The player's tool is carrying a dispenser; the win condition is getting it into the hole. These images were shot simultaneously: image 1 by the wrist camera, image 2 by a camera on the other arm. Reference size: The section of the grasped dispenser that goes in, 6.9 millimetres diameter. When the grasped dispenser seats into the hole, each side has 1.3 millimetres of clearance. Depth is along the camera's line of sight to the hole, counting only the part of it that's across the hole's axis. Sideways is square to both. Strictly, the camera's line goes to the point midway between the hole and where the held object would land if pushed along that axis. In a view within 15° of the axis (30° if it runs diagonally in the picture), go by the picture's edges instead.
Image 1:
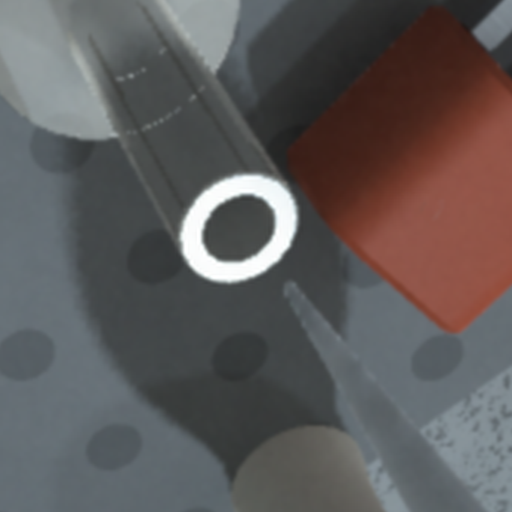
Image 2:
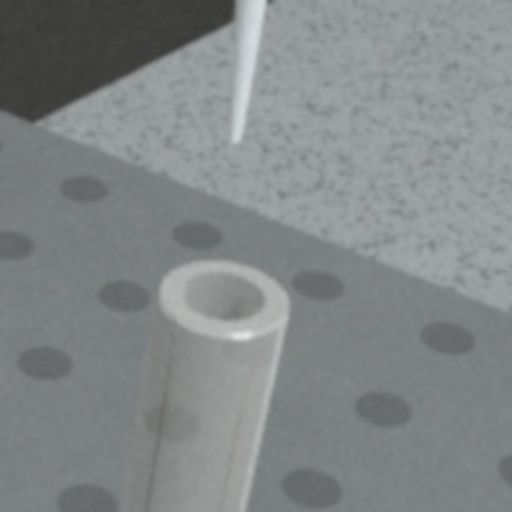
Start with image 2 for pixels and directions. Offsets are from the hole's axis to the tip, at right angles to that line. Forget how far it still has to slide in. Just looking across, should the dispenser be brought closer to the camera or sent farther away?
closer
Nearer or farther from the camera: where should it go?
nearer
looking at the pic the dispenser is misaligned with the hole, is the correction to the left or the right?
to the right
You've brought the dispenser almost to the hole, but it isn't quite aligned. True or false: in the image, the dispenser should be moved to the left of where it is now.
False
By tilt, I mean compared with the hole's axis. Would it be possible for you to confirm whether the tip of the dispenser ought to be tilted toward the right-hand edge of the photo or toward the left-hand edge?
It ought to be tilted toward the left-hand edge.
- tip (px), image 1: (288, 287)
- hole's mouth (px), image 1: (239, 229)
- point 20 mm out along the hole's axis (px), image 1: (294, 322)
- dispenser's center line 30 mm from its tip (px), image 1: (389, 431)
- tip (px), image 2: (233, 139)
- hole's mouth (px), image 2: (223, 296)
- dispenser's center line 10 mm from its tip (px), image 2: (245, 47)
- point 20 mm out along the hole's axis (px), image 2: (253, 136)
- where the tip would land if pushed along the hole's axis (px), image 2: (208, 280)
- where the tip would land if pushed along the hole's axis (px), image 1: (238, 205)
